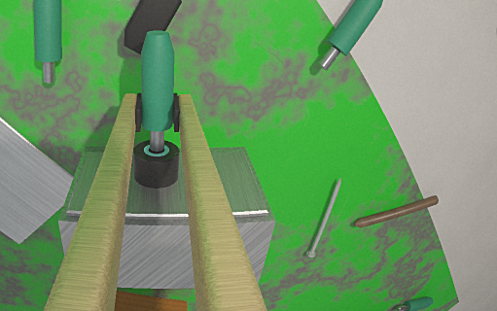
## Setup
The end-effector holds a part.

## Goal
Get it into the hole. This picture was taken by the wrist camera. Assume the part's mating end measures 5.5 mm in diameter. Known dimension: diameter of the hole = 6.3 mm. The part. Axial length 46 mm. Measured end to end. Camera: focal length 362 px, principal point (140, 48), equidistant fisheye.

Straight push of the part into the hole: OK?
Yes. It's lined up and straight, so guide it straight in.
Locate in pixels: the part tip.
(156, 149)
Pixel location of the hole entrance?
(156, 149)
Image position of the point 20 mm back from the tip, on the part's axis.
(157, 102)
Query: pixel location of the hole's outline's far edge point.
(156, 145)
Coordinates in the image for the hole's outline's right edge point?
(164, 149)
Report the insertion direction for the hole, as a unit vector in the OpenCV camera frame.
[0.01, 0.97, 0.25]
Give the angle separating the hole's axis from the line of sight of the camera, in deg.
59
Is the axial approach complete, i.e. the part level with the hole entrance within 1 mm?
Yes
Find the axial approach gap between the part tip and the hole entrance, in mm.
0
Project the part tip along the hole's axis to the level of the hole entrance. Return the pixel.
(156, 149)
